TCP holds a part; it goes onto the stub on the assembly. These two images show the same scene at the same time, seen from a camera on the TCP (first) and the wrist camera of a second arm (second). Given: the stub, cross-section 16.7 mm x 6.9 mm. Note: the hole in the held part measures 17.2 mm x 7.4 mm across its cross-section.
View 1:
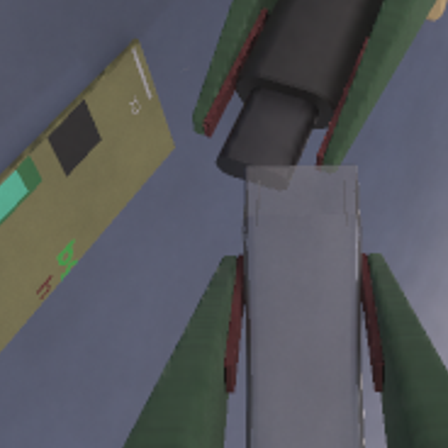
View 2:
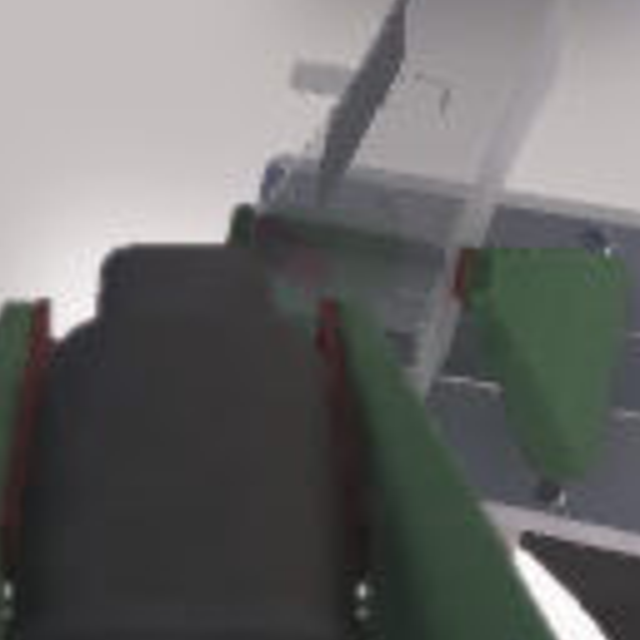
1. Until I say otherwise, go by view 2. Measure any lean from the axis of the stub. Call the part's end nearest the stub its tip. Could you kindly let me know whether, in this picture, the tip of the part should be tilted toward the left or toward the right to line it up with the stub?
The tip should be tilted toward the right.

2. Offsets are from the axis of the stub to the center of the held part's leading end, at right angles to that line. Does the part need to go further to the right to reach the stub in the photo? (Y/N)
N

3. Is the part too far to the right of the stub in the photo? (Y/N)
Y

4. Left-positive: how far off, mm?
-12 mm

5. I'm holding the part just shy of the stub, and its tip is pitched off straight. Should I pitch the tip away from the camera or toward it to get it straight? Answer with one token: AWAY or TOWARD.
TOWARD

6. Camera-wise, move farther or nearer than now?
Nearer

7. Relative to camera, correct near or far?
Near

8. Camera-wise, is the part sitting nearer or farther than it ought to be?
farther
